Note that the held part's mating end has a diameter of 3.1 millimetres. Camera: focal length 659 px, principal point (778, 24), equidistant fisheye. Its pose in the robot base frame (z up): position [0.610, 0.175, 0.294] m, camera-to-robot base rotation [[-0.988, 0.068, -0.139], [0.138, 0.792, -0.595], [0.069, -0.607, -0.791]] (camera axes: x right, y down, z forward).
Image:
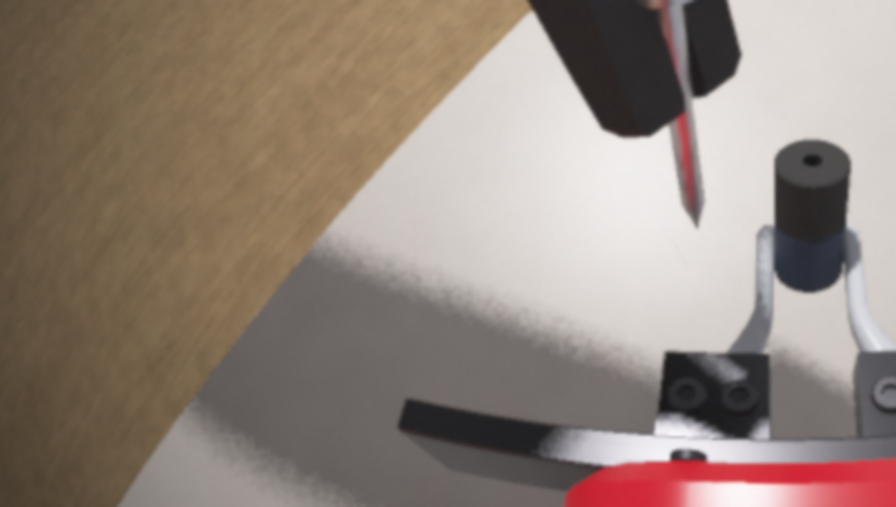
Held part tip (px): (697, 227)
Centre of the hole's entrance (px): (812, 160)
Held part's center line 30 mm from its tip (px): (667, 13)
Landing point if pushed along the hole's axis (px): (702, 276)
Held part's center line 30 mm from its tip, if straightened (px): (677, 7)

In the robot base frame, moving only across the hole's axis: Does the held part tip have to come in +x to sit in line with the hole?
No

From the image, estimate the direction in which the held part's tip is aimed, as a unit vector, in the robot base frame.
[-0.03, 0.41, -0.91]

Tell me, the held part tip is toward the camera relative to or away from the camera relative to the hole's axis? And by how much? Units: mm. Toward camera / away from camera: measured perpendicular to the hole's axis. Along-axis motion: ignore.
Toward, 25.2 mm

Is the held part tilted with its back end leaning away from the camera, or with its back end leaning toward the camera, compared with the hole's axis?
Toward

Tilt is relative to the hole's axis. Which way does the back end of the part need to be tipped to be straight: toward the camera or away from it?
The back end needs to be tipped away from the camera.

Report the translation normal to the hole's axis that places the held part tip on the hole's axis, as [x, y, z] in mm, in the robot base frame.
[-19.5, -20.5, -10.3]

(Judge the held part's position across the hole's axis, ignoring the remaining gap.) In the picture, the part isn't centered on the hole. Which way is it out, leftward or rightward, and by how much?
Leftward, 16.5 mm

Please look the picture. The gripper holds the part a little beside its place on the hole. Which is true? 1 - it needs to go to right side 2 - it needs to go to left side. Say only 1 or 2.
1

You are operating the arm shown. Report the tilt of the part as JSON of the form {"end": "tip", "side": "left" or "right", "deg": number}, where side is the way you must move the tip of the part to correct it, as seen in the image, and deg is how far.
{"end": "tip", "side": "left", "deg": 2}

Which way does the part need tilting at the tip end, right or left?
Left
